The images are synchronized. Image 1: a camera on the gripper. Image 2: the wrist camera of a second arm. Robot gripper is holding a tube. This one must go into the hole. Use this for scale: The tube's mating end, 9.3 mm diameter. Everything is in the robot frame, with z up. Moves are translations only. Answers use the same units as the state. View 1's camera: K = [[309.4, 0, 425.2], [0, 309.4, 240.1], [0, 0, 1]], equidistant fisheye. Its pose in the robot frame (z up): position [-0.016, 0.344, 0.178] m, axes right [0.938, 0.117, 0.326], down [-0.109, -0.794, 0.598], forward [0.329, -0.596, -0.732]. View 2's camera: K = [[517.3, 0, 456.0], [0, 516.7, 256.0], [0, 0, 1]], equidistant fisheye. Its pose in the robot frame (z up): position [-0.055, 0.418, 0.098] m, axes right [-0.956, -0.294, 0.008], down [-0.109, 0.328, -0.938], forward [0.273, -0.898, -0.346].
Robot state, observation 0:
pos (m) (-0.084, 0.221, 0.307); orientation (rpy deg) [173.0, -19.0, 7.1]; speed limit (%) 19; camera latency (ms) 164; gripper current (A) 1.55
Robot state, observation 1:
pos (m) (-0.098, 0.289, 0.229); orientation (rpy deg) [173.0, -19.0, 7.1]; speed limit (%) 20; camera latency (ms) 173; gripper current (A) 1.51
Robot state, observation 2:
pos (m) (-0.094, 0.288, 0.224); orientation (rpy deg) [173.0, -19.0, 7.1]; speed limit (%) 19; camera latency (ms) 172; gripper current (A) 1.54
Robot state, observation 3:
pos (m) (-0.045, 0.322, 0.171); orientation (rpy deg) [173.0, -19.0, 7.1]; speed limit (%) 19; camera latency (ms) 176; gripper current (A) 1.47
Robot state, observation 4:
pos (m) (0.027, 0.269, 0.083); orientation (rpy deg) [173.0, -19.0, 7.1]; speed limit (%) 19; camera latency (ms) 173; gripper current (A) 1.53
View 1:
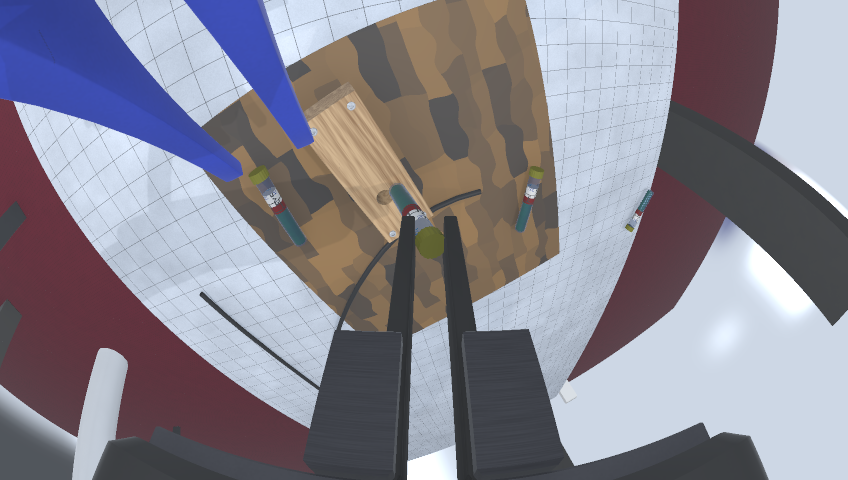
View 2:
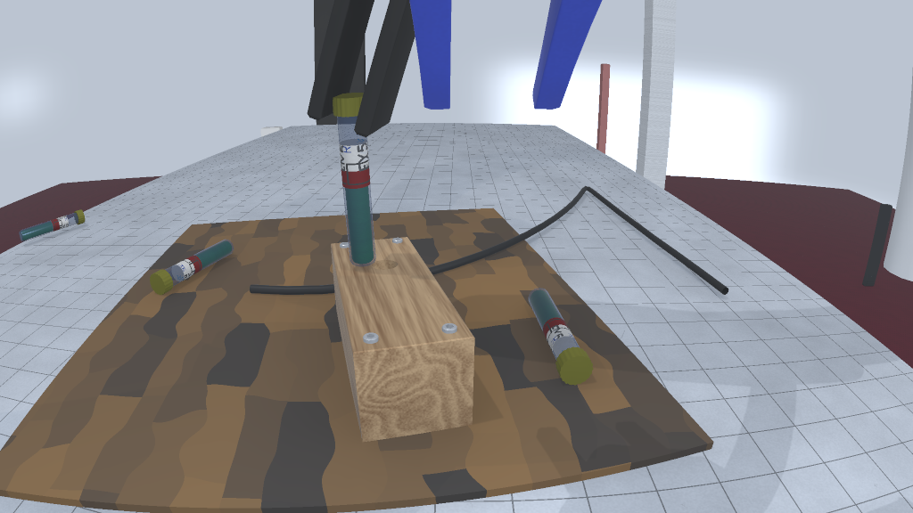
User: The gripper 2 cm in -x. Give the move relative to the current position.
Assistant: (-0.020, 0.000, 0.000)
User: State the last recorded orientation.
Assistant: [173.0, -19.0, 7.1]
